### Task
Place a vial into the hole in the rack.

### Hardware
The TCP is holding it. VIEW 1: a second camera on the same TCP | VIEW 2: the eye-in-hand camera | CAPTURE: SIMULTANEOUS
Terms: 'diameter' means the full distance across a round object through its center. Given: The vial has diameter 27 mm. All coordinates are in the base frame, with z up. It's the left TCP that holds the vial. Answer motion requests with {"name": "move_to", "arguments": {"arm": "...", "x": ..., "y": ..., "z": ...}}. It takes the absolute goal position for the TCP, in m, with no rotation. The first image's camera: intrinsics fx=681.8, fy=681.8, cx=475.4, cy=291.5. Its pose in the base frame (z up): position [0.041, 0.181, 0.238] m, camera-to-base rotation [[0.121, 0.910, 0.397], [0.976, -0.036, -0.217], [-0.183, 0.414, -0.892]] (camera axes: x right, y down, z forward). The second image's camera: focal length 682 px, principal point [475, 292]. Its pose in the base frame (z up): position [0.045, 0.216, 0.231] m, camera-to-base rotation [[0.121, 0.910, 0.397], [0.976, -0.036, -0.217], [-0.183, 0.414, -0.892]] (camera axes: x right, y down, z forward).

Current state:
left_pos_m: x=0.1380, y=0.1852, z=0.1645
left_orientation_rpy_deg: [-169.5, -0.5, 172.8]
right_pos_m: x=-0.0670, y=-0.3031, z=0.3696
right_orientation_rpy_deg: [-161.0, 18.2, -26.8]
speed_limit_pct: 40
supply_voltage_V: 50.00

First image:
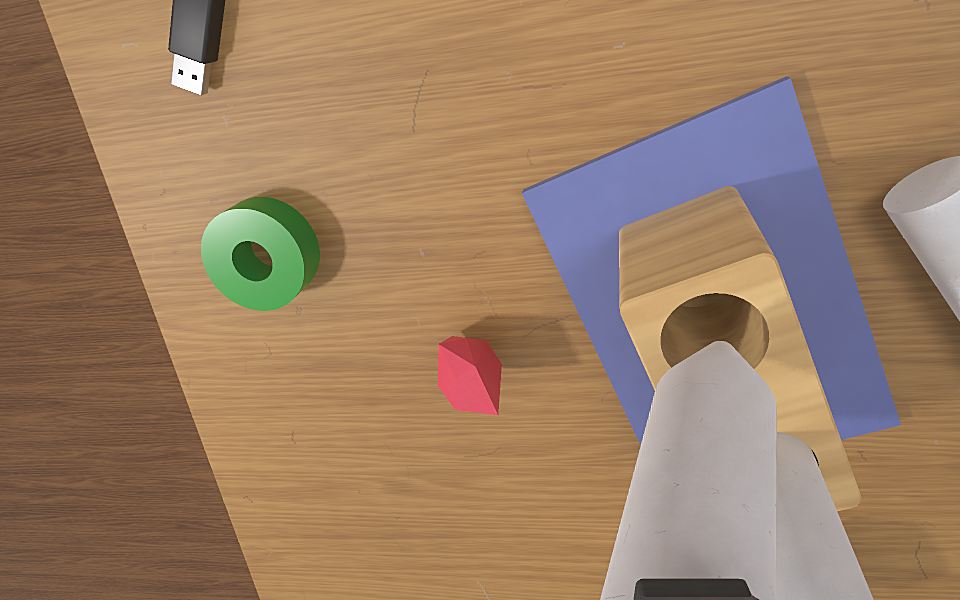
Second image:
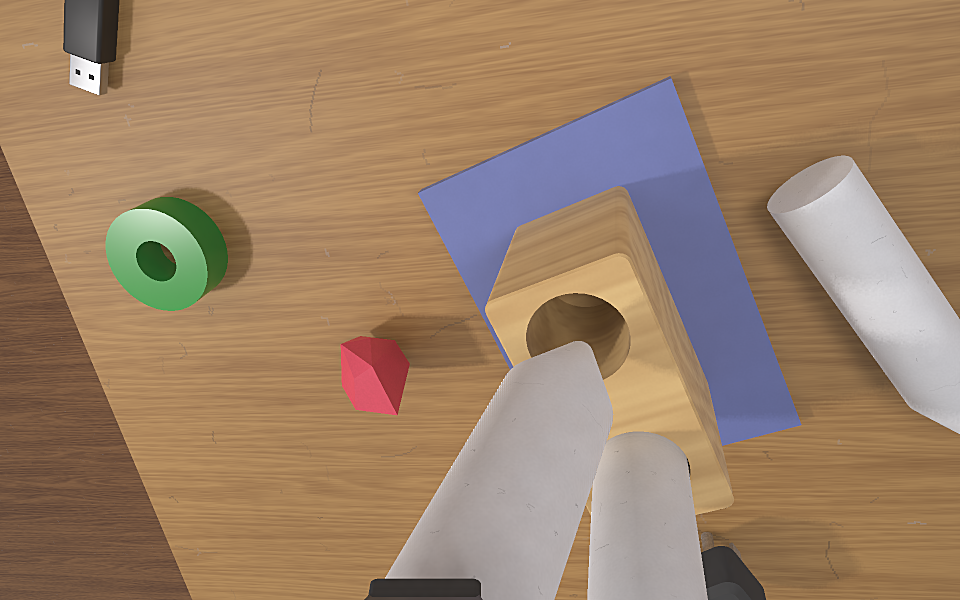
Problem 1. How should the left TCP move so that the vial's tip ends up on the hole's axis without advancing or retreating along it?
{"name": "move_to", "arguments": {"arm": "left", "x": 0.1379, "y": 0.1842, "z": 0.1645}}
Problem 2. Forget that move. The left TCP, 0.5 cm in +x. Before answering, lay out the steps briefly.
Now at x=0.1380, y=0.1852, z=0.1645
Move by x=0.0050, y=0.0000, z=0.0000
x: 0.1380 + 0.0050 = 0.1430
y: 0.1852 + 0.0000 = 0.1852
z: 0.1645 + 0.0000 = 0.1645
Final answer: {"name": "move_to", "arguments": {"arm": "left", "x": 0.1430, "y": 0.1852, "z": 0.1645}}
